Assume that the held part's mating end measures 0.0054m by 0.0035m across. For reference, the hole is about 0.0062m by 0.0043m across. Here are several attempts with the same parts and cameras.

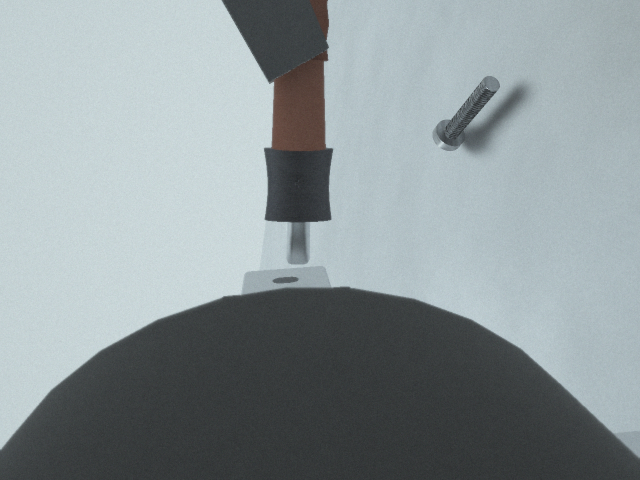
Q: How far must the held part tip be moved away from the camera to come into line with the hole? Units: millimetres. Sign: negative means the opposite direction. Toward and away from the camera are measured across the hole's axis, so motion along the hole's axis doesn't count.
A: -0.1
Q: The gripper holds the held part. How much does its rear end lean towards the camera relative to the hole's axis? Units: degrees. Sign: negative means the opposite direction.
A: 1
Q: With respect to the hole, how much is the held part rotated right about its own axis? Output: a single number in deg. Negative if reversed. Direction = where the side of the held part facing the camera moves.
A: 0
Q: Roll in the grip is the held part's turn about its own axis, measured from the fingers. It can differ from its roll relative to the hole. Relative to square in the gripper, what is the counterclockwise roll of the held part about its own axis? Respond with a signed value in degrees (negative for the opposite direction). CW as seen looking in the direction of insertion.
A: 0

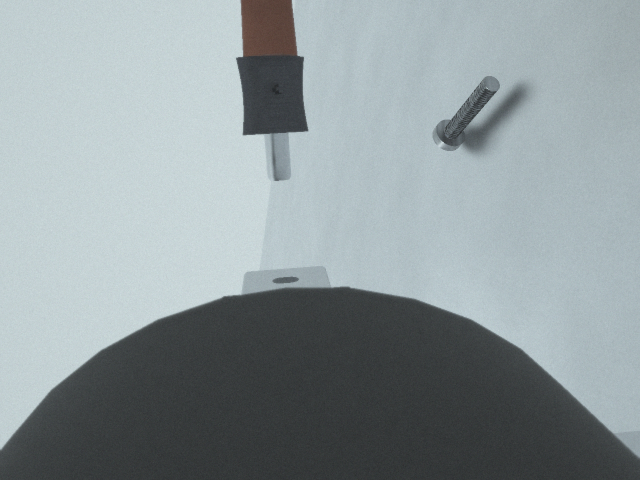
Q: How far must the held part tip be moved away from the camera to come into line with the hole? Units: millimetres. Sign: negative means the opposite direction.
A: -1.4
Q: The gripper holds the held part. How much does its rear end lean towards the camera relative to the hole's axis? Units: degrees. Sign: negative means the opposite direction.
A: -4
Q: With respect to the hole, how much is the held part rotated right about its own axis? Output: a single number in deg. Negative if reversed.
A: 18

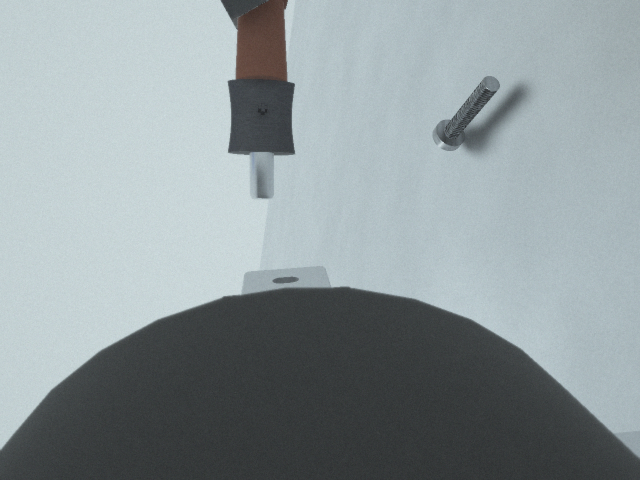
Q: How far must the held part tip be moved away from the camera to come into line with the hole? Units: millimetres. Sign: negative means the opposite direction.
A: -1.4
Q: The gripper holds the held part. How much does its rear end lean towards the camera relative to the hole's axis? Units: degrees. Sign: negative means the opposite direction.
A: -16
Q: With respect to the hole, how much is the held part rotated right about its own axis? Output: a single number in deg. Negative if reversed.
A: 5

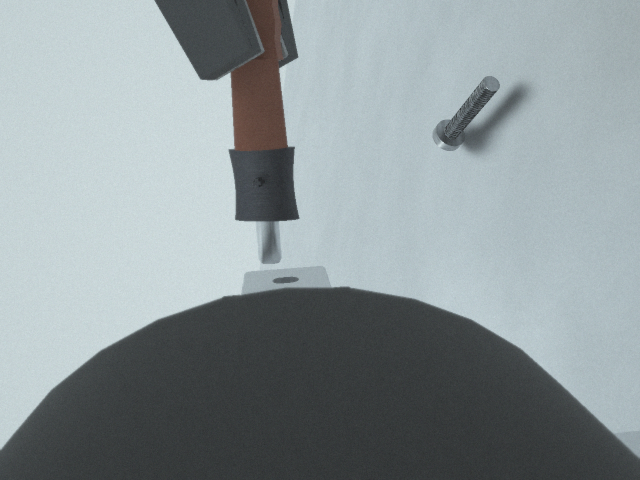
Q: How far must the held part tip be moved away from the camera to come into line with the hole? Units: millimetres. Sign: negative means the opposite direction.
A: -1.1
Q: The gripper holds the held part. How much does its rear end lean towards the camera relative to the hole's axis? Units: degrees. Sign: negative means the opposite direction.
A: 0
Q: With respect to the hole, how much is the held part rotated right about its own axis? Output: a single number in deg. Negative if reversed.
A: -16
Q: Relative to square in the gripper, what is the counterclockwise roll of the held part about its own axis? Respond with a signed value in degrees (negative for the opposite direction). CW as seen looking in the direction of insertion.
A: 16

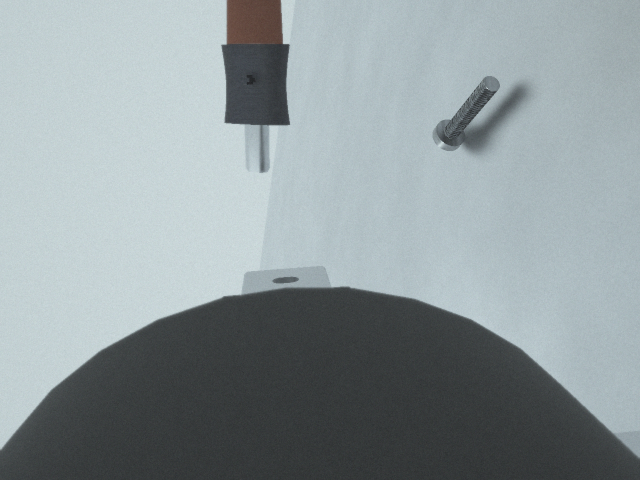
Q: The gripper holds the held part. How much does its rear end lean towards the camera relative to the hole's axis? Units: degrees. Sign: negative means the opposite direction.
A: 2
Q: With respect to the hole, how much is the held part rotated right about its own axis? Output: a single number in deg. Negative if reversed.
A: -22

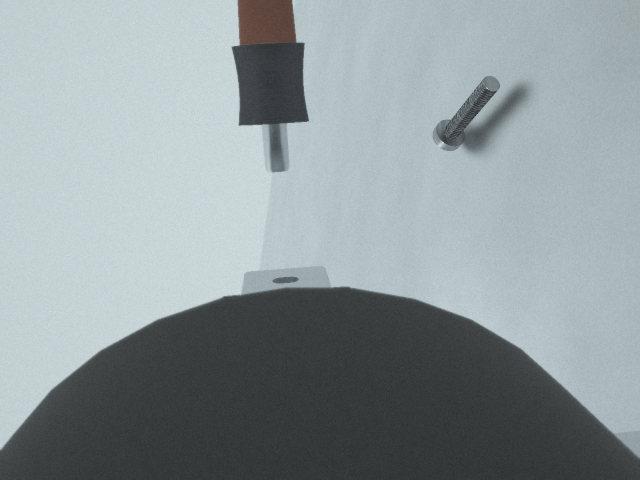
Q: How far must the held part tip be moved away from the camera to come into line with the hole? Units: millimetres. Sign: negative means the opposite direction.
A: 0.0
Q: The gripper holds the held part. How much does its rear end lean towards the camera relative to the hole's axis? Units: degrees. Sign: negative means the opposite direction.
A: 0
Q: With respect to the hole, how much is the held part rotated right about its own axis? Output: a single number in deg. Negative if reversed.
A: 0

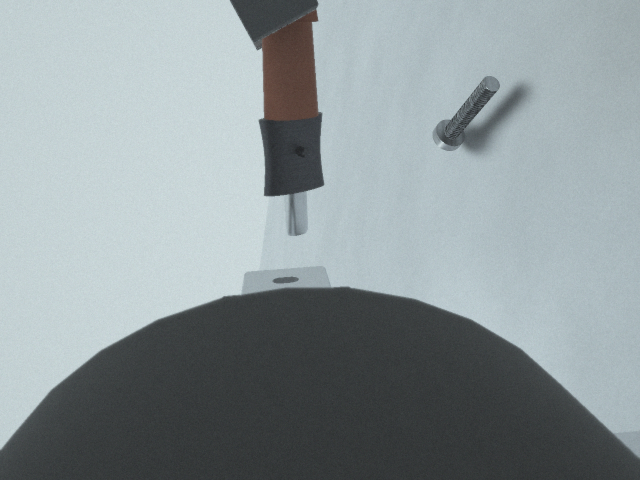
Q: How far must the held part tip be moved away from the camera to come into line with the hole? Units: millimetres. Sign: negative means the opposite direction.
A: 0.0
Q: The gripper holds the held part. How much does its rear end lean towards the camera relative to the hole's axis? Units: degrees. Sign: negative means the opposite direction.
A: 7
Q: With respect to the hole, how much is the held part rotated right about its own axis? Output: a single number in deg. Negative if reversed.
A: 28
